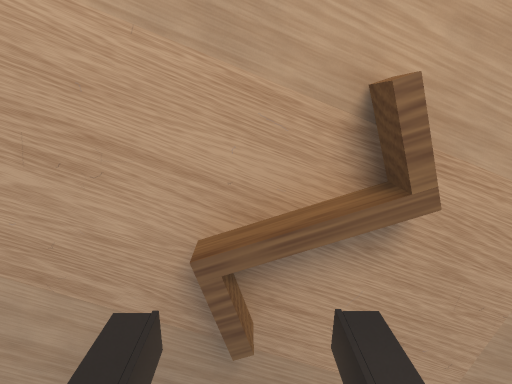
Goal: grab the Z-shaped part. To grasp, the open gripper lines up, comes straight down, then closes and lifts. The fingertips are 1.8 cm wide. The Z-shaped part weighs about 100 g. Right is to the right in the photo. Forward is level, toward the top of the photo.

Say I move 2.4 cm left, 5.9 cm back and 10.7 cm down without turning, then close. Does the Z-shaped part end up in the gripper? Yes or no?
Yes

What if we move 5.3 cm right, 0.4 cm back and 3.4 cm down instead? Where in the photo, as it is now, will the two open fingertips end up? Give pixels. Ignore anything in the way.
(292, 282) and (419, 282)

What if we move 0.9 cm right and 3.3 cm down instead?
(200, 277) and (331, 277)

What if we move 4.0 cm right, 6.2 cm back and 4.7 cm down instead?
(264, 356) and (369, 354)
